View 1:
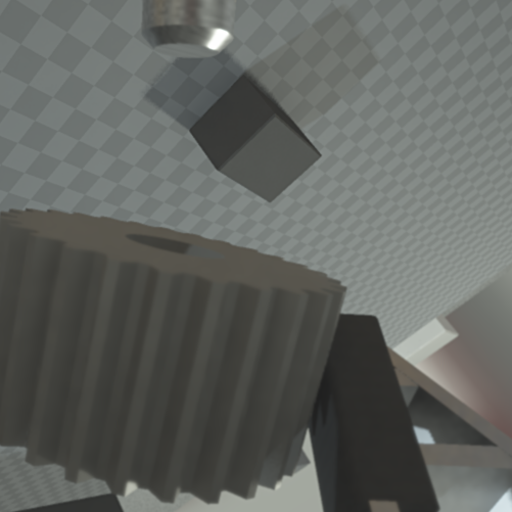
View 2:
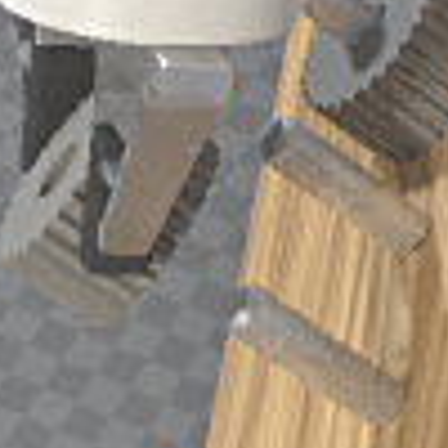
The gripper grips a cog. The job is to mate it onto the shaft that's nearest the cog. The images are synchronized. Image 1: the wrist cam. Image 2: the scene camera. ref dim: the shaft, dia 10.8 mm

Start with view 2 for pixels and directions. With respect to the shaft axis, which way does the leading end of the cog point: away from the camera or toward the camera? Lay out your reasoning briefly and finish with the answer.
Leading end at (153, 233)
20 mm back along its center line: (67, 176)
If it were straight, that would be at (72, 178)
The difference has a component of 6.4 px away from the camera
At about 2.05 px/mm, that's 6.4 / 2.05 = 3.1 mm
Its back end leans asin(3.1 / 20) = 9° that way, so its leading end points toward the camera
So: Toward
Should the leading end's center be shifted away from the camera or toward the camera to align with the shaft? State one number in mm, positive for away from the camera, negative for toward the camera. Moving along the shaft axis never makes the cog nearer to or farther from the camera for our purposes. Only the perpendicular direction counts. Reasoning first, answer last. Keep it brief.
View 2: leading end at (153, 233), shaft at (235, 303)
View 1: leading end at (175, 245), shaft at (186, 51)
Let g be the gap along the axis, d the offset away from view 2's camera, and s the offset downward in view 2
s ≈ -2.3 mm
In view 2 it looks 20.3 mm out along the axis: 0.9 g + 0.44 d = 20.3
In view 1 it looks 0.0 mm across the axis (right is positive): -0.99 d + 0.12 s = 0.0
Solving: g = 22.7 mm, d = -0.3 mm
So: +0.3
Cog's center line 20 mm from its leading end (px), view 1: (142, 397)
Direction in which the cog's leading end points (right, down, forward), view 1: [0.21, -0.95, -0.21]
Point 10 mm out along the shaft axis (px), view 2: (196, 277)
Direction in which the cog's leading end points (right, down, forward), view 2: [0.79, 0.56, 0.26]
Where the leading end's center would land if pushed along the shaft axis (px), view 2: (243, 293)
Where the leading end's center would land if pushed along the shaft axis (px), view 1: (186, 46)
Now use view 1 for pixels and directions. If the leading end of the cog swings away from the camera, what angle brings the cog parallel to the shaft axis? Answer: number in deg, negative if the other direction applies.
+1
